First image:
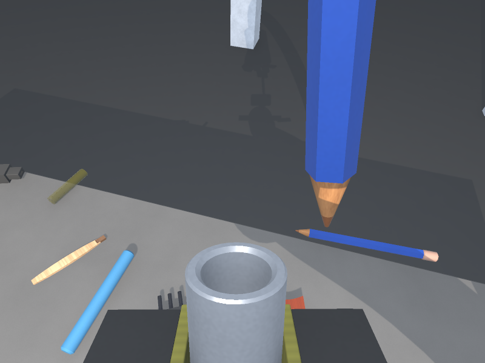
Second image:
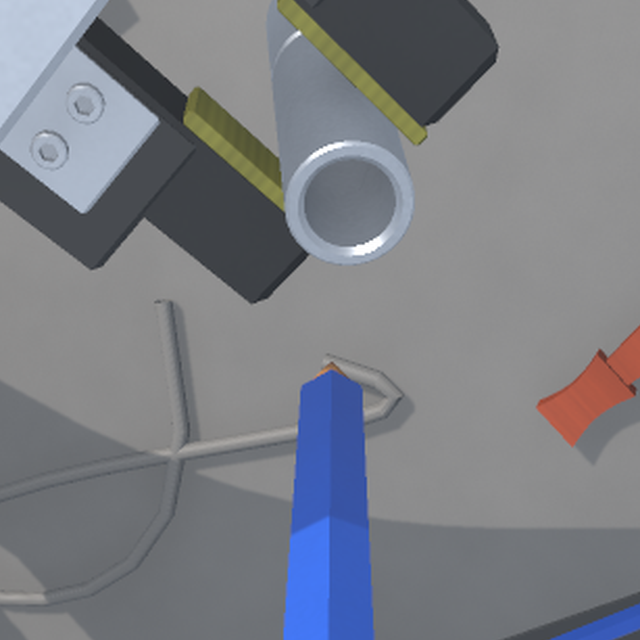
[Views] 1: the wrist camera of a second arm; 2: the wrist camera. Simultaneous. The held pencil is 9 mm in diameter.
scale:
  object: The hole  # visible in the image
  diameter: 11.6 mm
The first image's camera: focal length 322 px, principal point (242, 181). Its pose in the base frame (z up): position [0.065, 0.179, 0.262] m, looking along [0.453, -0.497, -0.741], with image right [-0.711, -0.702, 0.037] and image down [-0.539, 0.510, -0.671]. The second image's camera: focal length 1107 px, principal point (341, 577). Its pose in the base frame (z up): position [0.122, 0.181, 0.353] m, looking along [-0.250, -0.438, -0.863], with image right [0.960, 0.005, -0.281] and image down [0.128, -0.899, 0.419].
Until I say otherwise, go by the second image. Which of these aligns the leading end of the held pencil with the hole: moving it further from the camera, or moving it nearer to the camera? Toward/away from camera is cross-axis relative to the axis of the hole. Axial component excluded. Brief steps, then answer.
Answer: The second image: leading end at (331, 364), hole at (350, 207)
The first image: leading end at (326, 225), hole at (236, 267)
Let g be the gap along the axis, d the offset away from the second image's camera, and s the offset to the right in the second image
s ≈ -5.7 mm
In the second image it looks 19.8 mm out along the axis: 0.45 g + 0.89 d + 0.04 s = 19.8
In the first image it looks 8.1 mm out along the axis: 0.82 g + 0.45 d + 0.35 s = 8.1
Solving: g = -0.1 mm, d = 22.5 mm
Answer: Nearer
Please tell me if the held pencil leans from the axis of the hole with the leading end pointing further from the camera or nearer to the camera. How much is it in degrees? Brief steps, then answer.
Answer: Leading end at (331, 364)
50 mm back along its center line: (329, 552)
If it were straight, that would be at (368, 629)
The difference has a component of 74.2 px nearer to the camera
At about 6.74 px/mm, that's 74.2 / 6.74 = 11.0 mm
Its tail end leans asin(11.0 / 50) = 13° that way, so its leading end points further from the camera
Answer: Further, 13 deg
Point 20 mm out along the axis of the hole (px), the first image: (236, 146)
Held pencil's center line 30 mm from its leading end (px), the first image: (336, 75)
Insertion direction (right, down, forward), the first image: [-0.01, 0.94, 0.34]
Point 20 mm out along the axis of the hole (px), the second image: (366, 290)
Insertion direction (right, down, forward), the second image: [-0.09, -0.70, 0.71]
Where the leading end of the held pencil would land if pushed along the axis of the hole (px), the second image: (331, 363)
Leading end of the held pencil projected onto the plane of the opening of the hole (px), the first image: (326, 226)
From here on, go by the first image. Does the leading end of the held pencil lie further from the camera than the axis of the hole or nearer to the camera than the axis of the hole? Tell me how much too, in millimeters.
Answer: Further, 16.9 mm
